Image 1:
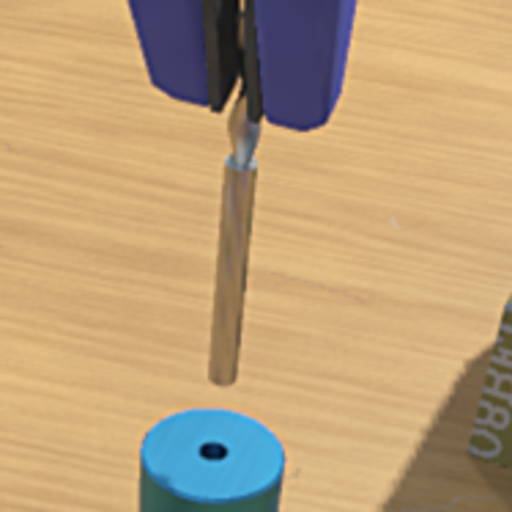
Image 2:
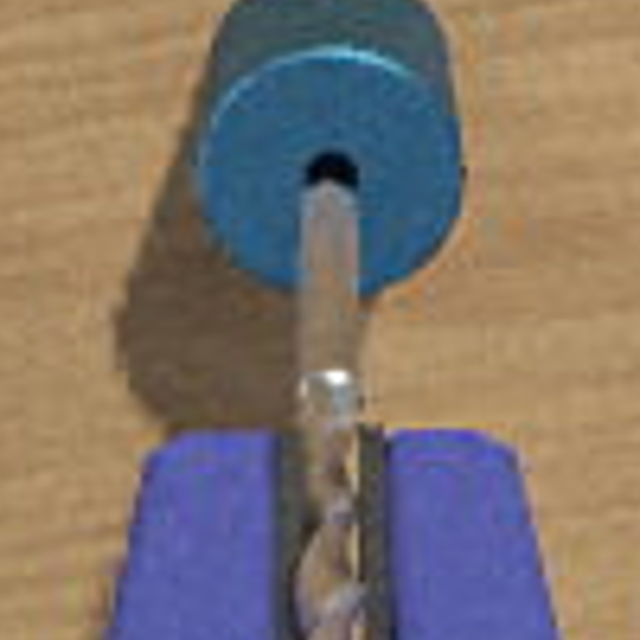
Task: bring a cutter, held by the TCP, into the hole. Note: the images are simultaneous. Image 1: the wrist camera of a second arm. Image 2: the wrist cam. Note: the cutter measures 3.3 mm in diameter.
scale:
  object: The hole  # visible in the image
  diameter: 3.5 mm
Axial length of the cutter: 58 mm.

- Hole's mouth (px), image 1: (213, 451)
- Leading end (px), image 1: (222, 379)
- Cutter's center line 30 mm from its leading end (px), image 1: (244, 122)
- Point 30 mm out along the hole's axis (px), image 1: (233, 215)
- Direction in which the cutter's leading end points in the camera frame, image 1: [-0.08, 0.68, 0.72]
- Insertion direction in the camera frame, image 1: [-0.08, 0.68, 0.72]
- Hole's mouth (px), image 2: (331, 178)
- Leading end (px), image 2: (327, 207)
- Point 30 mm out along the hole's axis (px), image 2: (334, 388)
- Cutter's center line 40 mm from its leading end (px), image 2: (332, 536)
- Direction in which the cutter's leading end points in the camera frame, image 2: [-0.02, -0.29, 0.96]
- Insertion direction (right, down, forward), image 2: [-0.02, -0.29, 0.96]
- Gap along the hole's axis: 8.9 mm
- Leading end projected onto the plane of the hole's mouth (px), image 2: (327, 153)
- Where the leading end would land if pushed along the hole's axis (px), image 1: (216, 442)

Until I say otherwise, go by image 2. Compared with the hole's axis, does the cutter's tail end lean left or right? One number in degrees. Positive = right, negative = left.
0
